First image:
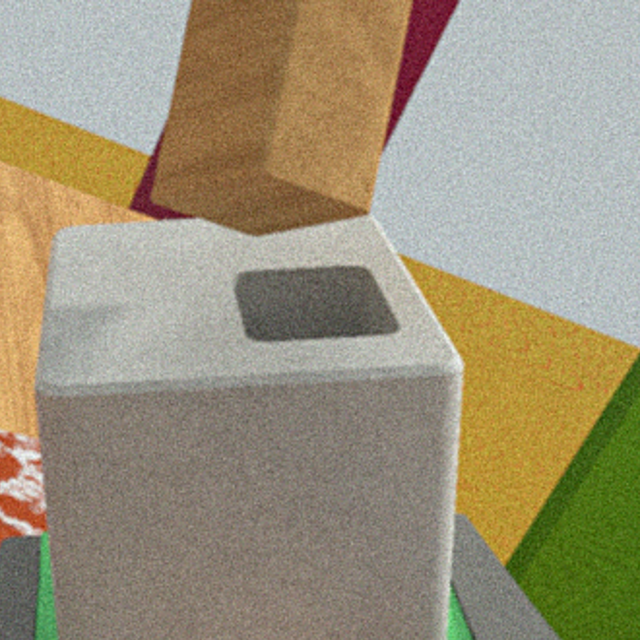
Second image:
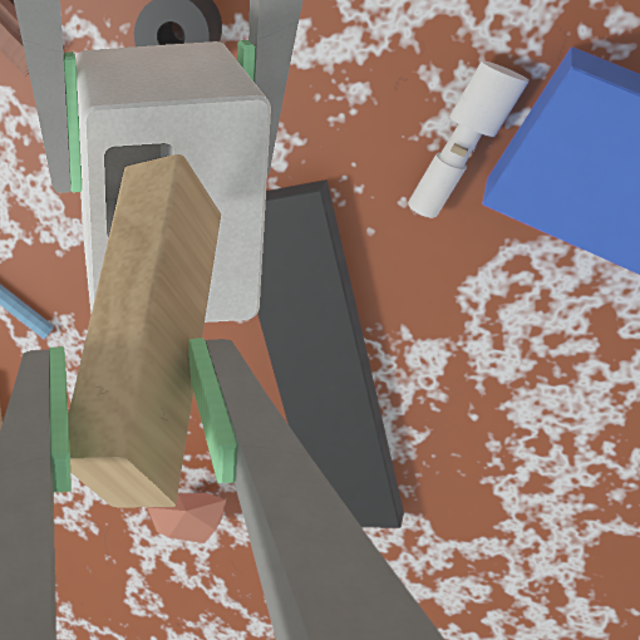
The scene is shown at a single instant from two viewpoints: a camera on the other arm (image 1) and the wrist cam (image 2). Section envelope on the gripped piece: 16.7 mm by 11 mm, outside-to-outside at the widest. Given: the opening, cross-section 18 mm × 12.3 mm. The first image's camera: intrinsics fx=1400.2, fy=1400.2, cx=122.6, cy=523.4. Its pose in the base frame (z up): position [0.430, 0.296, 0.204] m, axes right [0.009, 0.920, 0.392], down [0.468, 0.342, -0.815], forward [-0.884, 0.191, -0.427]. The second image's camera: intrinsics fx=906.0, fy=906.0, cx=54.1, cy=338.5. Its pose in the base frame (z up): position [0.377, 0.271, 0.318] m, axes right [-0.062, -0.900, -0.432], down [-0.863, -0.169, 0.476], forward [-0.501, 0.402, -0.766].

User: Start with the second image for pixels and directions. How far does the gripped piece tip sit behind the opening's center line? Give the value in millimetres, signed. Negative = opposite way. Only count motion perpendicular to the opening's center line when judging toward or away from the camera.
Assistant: -2.0
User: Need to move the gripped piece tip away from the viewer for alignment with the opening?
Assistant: Yes
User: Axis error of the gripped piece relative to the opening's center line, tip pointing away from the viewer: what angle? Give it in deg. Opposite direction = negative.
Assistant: -25
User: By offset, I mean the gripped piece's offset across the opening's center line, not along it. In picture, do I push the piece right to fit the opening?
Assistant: No
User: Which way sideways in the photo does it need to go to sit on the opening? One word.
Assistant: left
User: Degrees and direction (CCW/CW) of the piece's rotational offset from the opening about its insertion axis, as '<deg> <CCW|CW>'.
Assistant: 25 CCW
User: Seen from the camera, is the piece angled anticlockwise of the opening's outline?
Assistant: Yes
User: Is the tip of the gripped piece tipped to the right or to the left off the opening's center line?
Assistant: Right
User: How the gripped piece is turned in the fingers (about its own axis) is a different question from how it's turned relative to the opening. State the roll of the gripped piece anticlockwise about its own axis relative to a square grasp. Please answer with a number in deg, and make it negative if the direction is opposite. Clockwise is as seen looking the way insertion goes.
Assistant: 29
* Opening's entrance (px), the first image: [311, 301]
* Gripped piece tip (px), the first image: [255, 207]
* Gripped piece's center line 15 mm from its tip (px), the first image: [292, 21]
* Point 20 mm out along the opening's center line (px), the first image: [312, 52]
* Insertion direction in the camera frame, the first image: [0.06, 0.88, 0.47]
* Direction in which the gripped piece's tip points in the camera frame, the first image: [-0.20, 0.98, -0.02]
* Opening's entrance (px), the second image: [139, 193]
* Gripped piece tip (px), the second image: [173, 192]
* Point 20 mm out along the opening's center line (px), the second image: [151, 239]
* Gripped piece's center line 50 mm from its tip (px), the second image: [121, 465]
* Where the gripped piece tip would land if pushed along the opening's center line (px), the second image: [167, 173]
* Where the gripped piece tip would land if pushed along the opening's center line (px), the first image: [257, 318]
